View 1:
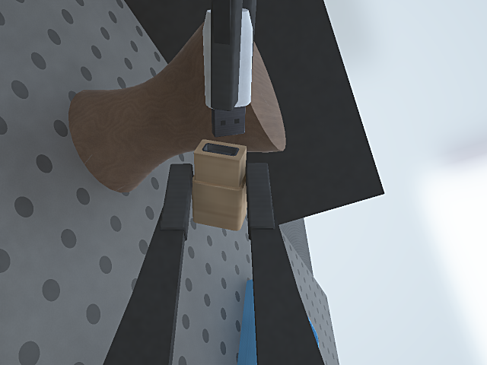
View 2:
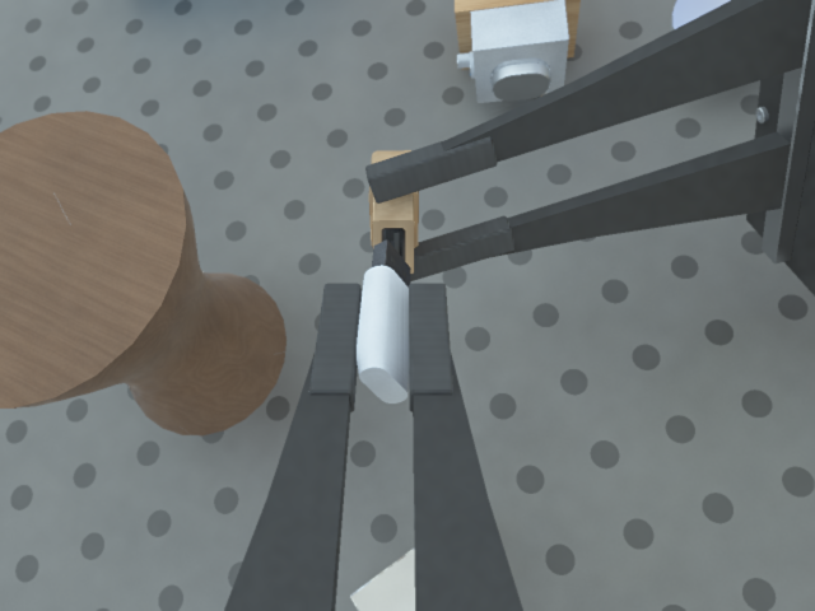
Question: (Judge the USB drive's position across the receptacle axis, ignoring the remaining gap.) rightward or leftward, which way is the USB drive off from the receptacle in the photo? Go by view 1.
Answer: rightward
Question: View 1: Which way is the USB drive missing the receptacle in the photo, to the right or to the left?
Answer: It's missing it to the right.
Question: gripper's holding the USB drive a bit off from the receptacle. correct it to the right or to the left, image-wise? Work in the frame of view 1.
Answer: to the left
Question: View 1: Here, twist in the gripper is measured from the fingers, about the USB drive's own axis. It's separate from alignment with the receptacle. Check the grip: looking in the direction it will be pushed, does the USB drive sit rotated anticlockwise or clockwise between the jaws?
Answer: It sits rotated anticlockwise between the jaws.
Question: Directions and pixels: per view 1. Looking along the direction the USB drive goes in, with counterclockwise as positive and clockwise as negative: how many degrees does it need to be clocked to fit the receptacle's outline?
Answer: -32°
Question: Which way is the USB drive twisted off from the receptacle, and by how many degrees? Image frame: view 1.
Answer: Counterclockwise, 32°
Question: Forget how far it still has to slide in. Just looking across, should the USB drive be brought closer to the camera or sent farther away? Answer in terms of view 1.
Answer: farther away
